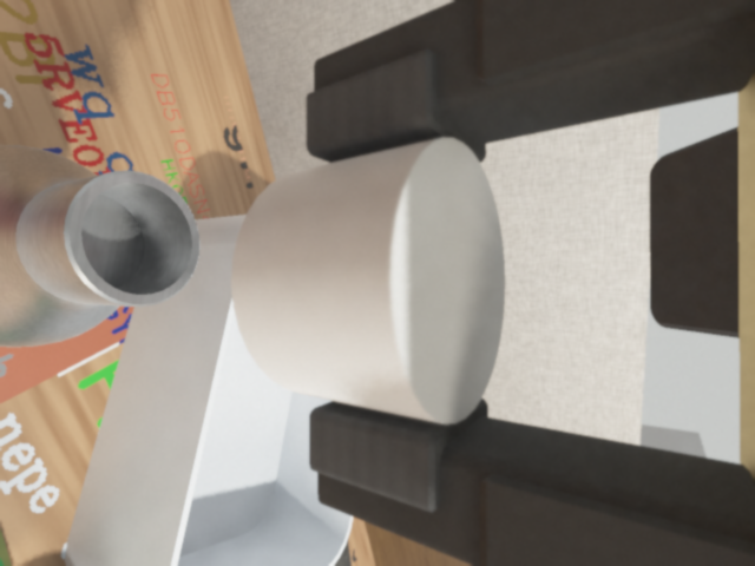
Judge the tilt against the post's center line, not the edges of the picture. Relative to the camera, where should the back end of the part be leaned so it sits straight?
Away from the camera
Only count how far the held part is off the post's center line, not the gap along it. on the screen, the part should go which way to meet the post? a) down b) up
b
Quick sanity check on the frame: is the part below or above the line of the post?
Below
